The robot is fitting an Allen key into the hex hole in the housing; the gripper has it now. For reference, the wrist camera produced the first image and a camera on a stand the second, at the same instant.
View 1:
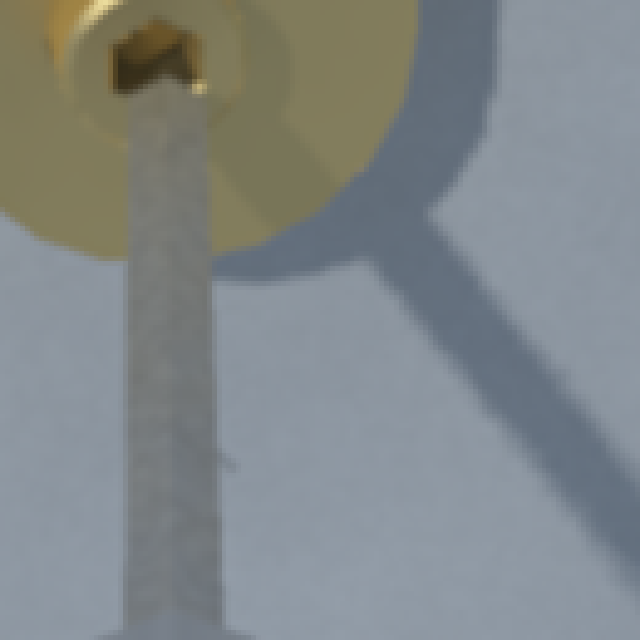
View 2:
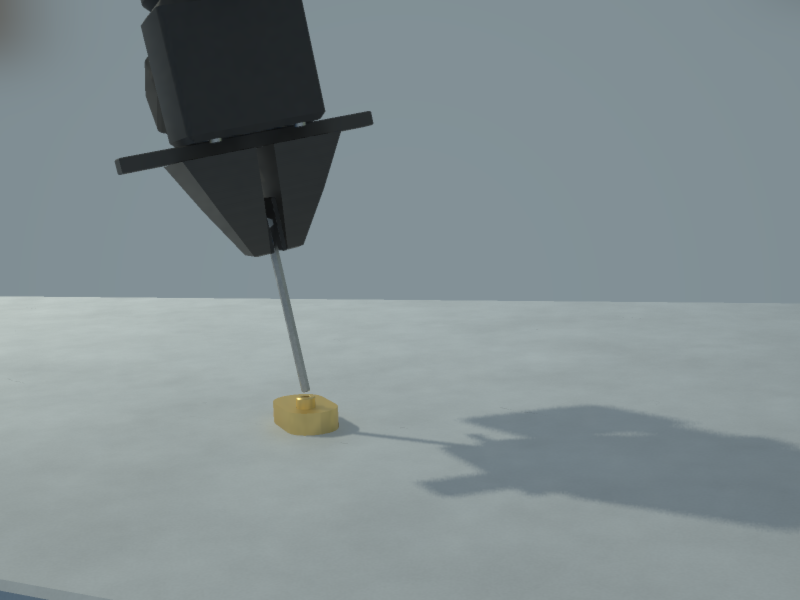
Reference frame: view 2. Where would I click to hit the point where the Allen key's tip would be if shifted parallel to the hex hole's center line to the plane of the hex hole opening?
(306, 396)

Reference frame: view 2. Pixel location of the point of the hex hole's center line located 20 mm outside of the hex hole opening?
(303, 350)

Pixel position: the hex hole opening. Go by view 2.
(305, 396)

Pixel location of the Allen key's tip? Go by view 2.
(306, 391)

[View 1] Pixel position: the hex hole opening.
(157, 67)

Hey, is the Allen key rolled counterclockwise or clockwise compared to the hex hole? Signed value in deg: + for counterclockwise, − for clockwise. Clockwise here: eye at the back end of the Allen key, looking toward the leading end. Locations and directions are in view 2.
0.0

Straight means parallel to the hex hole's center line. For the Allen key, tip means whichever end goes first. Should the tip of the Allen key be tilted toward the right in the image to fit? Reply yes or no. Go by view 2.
no

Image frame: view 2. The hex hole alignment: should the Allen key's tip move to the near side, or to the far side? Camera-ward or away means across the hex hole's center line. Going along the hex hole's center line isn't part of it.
Far side

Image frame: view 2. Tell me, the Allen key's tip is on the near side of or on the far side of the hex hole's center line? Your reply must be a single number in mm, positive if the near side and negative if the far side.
1

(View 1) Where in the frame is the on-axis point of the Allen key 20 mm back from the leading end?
(170, 356)

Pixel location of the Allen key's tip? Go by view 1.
(166, 113)

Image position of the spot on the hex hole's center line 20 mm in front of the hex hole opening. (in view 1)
(248, 295)

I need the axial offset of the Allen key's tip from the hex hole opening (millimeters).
3

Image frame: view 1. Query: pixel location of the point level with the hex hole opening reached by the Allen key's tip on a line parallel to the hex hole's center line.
(156, 87)

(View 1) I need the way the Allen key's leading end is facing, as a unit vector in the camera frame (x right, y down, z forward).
[0.01, -0.54, 0.84]

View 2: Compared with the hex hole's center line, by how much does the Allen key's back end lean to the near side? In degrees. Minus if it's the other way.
3.2

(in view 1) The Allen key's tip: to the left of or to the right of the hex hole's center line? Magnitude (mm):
0 mm
